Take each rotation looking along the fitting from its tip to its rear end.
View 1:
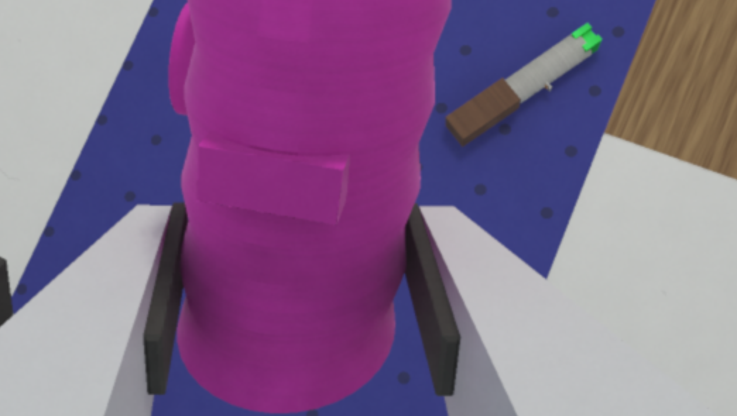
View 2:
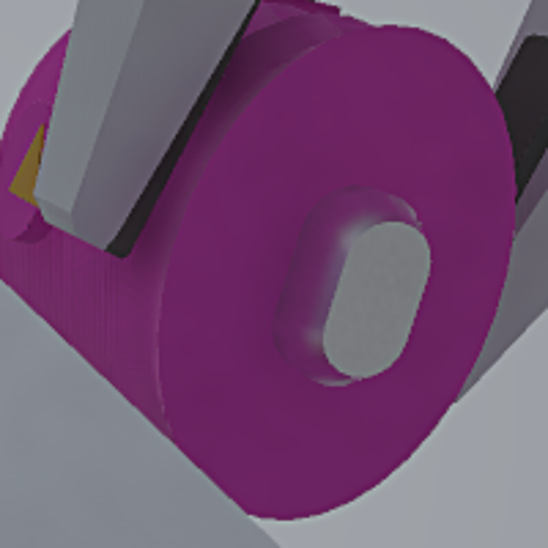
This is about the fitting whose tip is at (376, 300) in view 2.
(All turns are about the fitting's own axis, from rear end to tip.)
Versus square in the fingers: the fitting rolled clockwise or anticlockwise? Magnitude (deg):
Anticlockwise, 13°
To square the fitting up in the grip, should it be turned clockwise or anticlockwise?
Clockwise
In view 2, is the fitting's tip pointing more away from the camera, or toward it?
Toward
